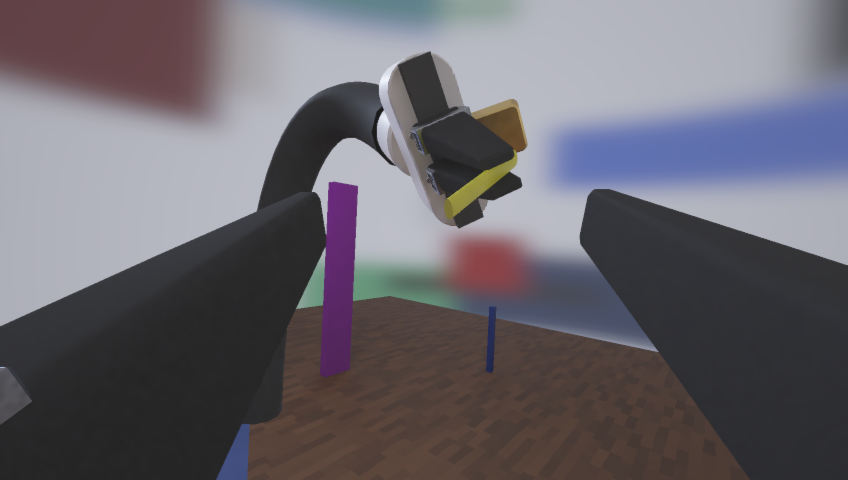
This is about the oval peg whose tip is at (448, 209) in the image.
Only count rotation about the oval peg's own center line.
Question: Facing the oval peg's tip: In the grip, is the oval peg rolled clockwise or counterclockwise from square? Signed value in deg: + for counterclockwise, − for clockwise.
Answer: -15

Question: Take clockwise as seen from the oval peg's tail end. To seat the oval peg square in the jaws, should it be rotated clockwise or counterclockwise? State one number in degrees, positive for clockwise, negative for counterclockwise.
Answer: 15

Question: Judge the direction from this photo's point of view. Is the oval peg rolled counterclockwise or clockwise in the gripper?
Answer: Clockwise
